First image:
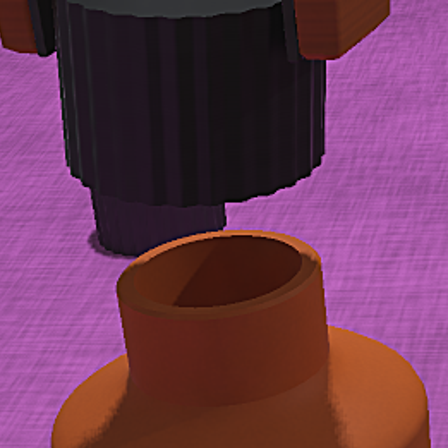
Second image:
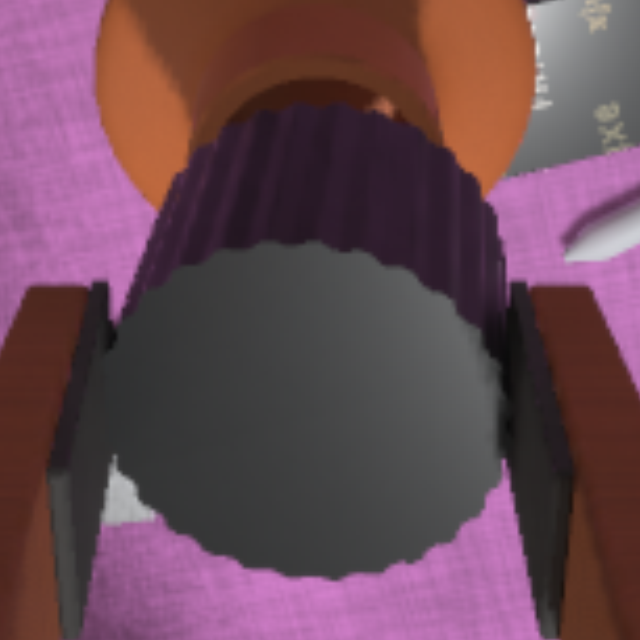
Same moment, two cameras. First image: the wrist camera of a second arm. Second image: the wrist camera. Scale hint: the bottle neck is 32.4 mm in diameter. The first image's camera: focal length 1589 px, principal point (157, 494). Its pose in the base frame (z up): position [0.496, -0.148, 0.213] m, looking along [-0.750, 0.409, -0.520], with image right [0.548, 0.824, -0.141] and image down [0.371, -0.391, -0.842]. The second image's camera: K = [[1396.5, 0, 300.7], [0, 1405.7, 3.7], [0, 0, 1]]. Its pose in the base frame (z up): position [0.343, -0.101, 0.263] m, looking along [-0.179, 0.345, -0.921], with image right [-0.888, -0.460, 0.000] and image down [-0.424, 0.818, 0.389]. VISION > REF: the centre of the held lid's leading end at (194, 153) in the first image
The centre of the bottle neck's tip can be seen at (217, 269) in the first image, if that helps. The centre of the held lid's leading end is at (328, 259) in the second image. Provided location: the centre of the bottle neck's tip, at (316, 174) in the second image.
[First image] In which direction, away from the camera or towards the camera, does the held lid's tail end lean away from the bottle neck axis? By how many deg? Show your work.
If it were straight, the held lid would be seen about 70° from end-on
It's seen about 68° from end-on
Its tail end leans 70 - 68 = 2° towards the camera, so its leading end points away from the camera
Answer: towards, 2 deg
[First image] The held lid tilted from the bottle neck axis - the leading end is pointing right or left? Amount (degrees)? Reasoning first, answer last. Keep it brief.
Leading end at (194, 153)
20 mm back along its center line: (190, 21)
If it were straight, that would be at (176, 20)
The difference has a component of 13.0 px right
At about 6.98 px/mm, that's 13.0 / 6.98 = 1.9 mm
Its tail end leans asin(1.9 / 20) = 5° that way, so its leading end points left
Answer: left, 5 deg
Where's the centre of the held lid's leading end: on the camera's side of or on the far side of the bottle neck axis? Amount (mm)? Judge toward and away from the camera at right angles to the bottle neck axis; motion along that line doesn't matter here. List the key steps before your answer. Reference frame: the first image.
The first image: leading end at (194, 153), bottle neck at (217, 269)
The second image: leading end at (328, 259), bottle neck at (316, 174)
Let g be the gap along the axis, d the offset away from the first image's camera, and s the offset to the right in the first image
s ≈ -1.0 mm
In the first image it looks 17.7 mm out along the axis: 0.92 g + 0.4 d = 17.7
In the second image it looks 9.3 mm out along the axis: 0.5 g + 0.76 d + 0.42 s = 9.3
Solving: g = 19.2 mm, d = 0.2 mm
Answer: far side, 0.2 mm
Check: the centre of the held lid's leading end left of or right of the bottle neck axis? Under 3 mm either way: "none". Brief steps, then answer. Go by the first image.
Leading end at (194, 153), bottle neck at (217, 269)
Gap along the axis ≈ 19.2 mm
Pushed straight on, it lands at (210, 270)
Its miss has a component of 6.7 px left
Scale that way ≈ 6.4 px/mm
Offset = 6.7 / 6.4 = 1.0 mm
Answer: none
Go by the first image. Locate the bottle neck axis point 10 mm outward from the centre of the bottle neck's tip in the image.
(209, 210)
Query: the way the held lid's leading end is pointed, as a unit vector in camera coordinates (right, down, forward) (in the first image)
[0.05, 0.82, 0.57]
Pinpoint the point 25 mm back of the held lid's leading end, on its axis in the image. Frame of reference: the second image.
(304, 407)
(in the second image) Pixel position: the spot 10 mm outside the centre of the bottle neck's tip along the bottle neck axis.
(317, 217)
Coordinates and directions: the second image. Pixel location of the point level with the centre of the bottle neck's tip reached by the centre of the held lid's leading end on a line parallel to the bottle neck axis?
(325, 172)
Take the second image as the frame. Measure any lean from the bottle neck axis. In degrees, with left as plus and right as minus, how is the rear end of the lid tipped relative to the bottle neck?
+6°
